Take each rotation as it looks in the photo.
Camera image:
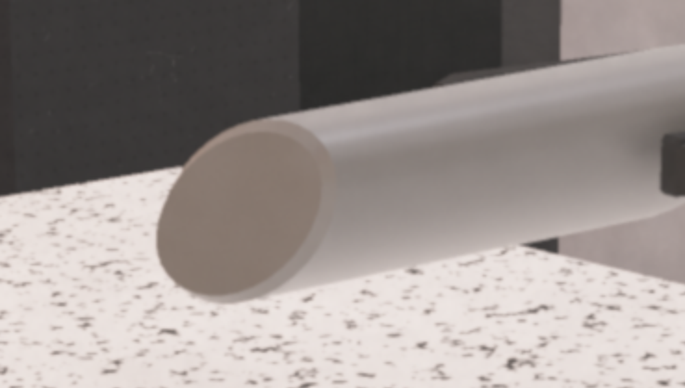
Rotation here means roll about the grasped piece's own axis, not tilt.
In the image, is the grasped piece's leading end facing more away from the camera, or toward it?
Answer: toward
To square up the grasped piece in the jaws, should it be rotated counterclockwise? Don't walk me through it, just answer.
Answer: no
